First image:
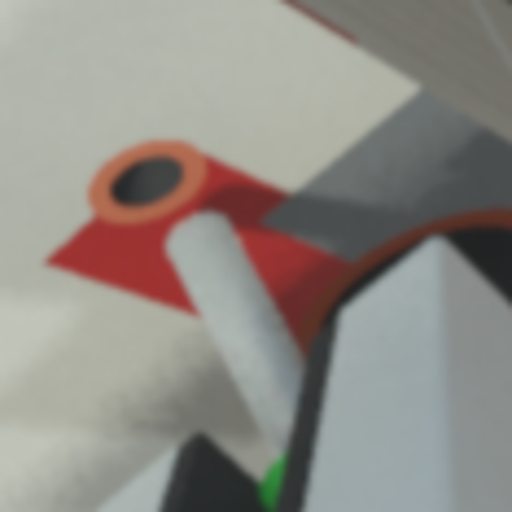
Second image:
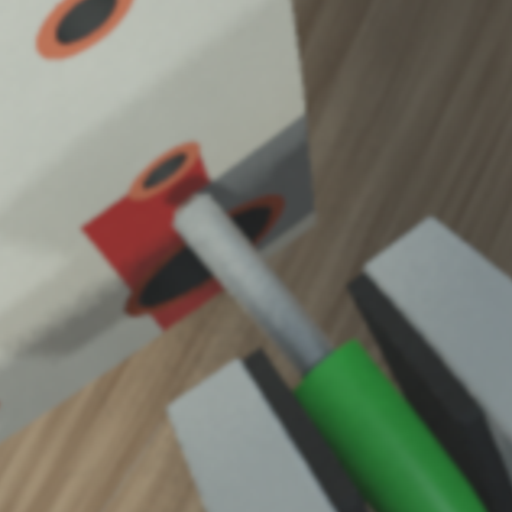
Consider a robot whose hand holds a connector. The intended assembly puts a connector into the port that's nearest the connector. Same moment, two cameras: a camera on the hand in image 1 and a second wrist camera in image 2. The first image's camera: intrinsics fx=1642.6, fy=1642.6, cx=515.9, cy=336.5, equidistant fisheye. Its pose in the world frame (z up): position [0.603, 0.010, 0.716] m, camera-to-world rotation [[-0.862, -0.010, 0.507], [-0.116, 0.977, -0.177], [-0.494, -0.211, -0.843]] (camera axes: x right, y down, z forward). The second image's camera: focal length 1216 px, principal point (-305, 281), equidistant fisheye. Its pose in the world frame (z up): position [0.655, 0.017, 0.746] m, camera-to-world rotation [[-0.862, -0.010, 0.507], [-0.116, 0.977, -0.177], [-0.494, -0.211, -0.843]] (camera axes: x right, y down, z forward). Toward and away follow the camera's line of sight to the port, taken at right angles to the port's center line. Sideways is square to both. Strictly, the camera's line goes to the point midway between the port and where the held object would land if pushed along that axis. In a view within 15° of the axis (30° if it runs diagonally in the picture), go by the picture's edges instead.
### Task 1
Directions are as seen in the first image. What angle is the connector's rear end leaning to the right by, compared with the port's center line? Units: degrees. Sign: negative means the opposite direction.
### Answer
5
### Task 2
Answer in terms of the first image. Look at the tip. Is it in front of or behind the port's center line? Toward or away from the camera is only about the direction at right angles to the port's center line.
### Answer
Behind
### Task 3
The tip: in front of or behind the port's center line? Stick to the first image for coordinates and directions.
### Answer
Behind
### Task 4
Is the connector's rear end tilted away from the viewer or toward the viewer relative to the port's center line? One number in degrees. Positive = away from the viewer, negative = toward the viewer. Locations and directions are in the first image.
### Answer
-2
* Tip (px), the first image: (194, 229)
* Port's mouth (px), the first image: (147, 181)
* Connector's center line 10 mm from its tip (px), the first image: (261, 355)
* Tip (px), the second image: (187, 206)
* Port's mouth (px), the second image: (164, 170)
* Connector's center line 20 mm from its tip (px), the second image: (336, 388)
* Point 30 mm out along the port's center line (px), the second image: (368, 474)
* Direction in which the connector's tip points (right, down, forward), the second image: [-0.49, -0.74, 0.46]
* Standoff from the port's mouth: 2.7 mm
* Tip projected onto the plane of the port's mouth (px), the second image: (169, 181)
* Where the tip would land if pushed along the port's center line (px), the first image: (180, 195)
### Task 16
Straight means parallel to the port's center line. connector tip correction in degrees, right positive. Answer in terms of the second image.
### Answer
5
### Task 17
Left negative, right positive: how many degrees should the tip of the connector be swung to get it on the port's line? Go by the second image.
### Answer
5°
